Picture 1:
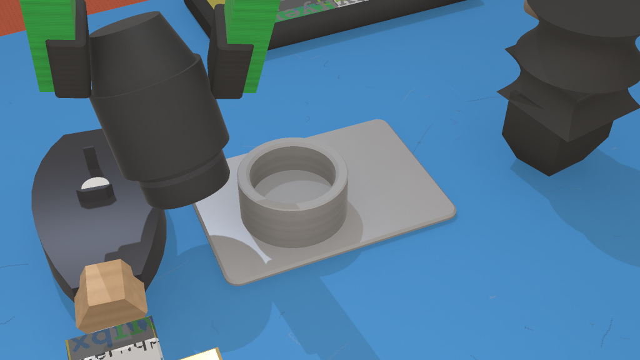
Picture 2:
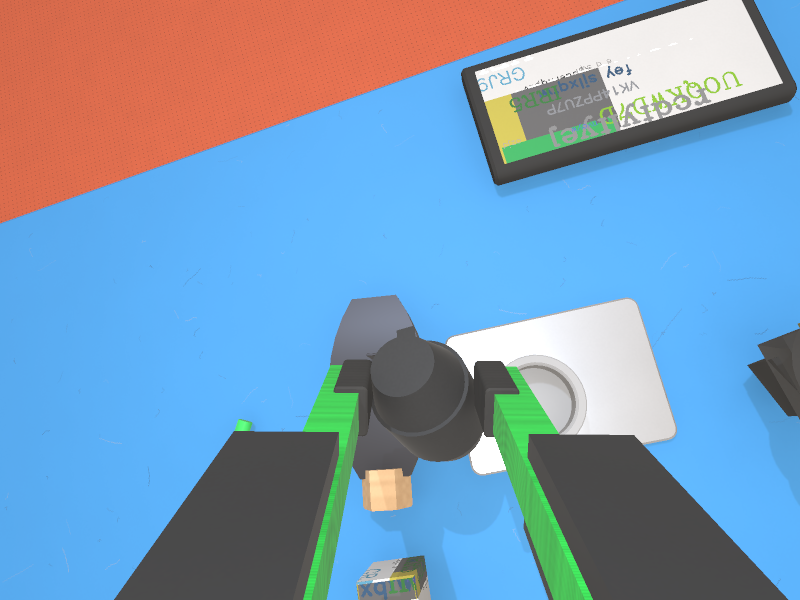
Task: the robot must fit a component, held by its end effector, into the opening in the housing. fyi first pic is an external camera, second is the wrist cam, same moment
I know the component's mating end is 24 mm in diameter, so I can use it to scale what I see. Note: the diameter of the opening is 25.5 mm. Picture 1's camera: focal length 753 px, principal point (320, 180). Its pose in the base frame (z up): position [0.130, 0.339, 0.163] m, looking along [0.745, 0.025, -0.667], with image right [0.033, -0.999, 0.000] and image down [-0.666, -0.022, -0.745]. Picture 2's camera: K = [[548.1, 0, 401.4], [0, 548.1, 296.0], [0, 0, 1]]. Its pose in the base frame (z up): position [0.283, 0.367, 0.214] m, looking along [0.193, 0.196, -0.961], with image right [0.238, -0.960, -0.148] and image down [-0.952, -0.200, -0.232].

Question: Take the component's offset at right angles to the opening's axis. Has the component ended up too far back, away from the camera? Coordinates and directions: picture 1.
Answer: No
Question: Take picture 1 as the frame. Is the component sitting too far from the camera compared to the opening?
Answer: No
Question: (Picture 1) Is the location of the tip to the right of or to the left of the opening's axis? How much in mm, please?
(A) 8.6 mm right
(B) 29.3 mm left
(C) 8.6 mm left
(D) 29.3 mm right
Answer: B
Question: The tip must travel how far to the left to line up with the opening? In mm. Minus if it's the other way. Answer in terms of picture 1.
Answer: -29.3
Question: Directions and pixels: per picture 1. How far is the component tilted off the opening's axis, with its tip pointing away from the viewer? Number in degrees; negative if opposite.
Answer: -20
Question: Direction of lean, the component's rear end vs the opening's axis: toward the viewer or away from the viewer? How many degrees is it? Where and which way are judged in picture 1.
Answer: 20° away
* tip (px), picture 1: (189, 188)
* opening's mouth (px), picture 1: (292, 171)
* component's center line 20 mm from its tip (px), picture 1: (163, 122)
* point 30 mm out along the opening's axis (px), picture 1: (290, 86)
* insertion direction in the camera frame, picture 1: [0.00, 0.75, 0.67]
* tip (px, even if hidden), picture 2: (449, 426)
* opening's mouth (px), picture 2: (537, 401)
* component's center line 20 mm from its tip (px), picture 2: (431, 403)
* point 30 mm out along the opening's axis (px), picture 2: (547, 397)
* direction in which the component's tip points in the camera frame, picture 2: [0.34, 0.54, 0.77]
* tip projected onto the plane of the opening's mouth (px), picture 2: (450, 427)
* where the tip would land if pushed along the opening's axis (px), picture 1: (192, 205)
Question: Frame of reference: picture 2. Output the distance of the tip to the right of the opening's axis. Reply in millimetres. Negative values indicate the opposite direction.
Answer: -30.0
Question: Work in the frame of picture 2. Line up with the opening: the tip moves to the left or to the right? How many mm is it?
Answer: 30.0 mm right
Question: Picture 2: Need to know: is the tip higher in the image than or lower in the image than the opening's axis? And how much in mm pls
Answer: 8.4 mm lower
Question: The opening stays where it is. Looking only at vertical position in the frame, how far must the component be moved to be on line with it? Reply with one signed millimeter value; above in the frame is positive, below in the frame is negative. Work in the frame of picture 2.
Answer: +8.4 mm
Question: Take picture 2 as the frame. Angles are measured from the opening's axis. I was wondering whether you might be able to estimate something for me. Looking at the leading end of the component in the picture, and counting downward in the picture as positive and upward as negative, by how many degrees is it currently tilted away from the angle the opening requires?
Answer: +20°
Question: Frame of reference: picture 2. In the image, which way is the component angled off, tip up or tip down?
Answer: Tip down
